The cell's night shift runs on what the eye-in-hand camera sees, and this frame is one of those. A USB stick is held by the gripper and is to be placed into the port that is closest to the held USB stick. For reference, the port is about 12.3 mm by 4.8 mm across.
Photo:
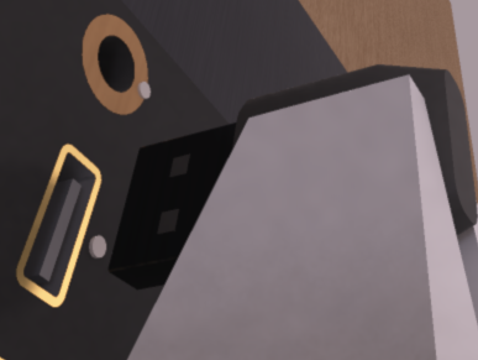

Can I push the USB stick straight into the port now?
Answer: Not yet. Swing the USB stick's rear end 2.1 degrees to the far side, pivoting on its leading end. Roll it 3.1 degrees clockwise, as seen from its rear end. Move the USB stick 1 mm toward the top of the picture and 2 mm to the near side. Then push it straight in.

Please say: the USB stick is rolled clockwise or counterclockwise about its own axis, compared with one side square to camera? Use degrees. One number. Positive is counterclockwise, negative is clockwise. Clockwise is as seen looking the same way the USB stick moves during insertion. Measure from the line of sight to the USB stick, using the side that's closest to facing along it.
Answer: -32.5

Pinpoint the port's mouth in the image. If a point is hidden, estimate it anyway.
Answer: [62, 221]

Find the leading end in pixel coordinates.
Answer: [137, 215]

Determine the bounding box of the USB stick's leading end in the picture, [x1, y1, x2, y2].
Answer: [104, 146, 164, 291]

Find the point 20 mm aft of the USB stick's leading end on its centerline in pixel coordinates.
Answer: [329, 172]

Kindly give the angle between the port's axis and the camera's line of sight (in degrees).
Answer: 49.2 degrees

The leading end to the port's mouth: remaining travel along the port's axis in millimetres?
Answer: 7 mm

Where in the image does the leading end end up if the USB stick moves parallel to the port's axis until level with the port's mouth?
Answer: [79, 229]

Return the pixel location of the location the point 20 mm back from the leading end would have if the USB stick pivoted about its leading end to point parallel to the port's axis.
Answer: [332, 168]
